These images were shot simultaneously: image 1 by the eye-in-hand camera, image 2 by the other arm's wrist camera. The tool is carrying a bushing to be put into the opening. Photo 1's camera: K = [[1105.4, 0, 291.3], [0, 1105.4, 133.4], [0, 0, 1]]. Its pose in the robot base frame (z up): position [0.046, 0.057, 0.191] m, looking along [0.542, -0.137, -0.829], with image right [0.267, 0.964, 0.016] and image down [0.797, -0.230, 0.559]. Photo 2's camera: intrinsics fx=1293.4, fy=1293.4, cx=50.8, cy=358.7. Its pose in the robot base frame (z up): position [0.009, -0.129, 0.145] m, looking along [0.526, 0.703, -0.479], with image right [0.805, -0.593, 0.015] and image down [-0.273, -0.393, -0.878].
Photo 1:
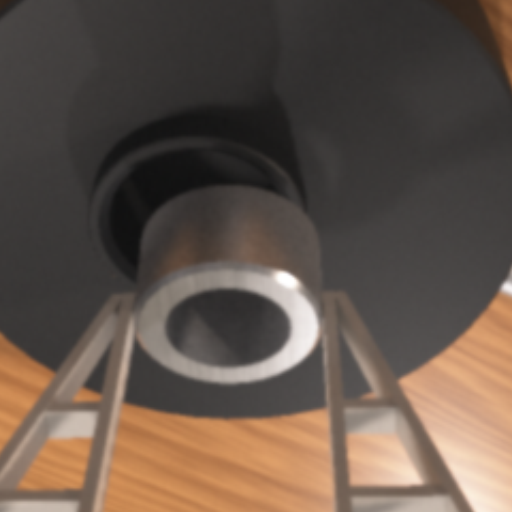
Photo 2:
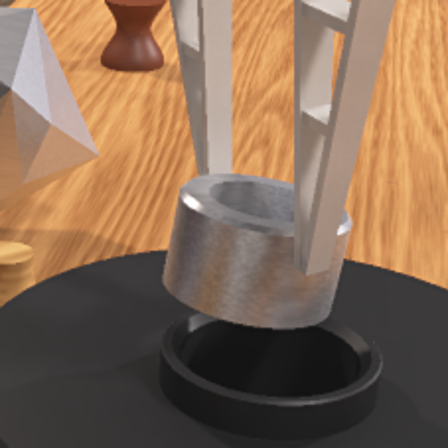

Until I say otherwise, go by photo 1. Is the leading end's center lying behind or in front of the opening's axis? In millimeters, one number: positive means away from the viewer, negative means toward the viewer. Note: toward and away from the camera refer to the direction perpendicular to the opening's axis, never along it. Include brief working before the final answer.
Photo 1: leading end at (230, 248), opening at (197, 228)
Photo 2: leading end at (246, 292), opening at (270, 347)
Let g be the gap along the axis, d the offset away from photo 1's camera, and s the offset to the right in photo 1
s ≈ 5.9 mm
In photo 1 it looks 2.9 mm out along the axis: 0.63 g + 0.78 d - 0.02 s = 2.9
In photo 2 it looks -5.3 mm across the axis (right is positive): 0.89 d - 0.45 s = -5.3
Solving: g = 8.5 mm, d = -3.0 mm
Answer: -3.0

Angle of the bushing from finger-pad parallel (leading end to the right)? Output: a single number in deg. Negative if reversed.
0

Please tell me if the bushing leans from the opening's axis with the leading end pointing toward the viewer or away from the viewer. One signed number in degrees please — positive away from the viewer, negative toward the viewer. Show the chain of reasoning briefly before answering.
If it were straight, the bushing would be seen about 40° from end-on
It's seen about 48° from end-on
Its tail end leans 48 - 40 = 8° away from the viewer, so its leading end points toward the viewer
Answer: -8

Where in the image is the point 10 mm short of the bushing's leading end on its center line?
(229, 294)

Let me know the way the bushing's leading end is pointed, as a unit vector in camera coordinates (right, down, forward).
[-0.02, -0.66, 0.75]

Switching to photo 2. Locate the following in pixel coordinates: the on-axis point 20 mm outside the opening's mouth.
(282, 243)

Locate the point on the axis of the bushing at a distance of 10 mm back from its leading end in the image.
(257, 239)

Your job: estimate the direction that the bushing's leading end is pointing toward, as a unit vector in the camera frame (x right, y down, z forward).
[-0.14, 0.89, 0.43]

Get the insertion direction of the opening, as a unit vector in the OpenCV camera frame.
[-0.01, 0.88, 0.48]

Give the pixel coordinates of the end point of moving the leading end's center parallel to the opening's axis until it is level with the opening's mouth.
(242, 334)

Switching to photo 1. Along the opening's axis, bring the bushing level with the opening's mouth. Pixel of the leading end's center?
(232, 217)

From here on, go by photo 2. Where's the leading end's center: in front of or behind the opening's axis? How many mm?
4.0 mm behind

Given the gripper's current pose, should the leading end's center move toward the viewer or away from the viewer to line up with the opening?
toward

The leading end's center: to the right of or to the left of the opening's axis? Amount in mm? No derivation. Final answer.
5.3 mm left

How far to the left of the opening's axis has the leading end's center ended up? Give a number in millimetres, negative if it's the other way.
5.3
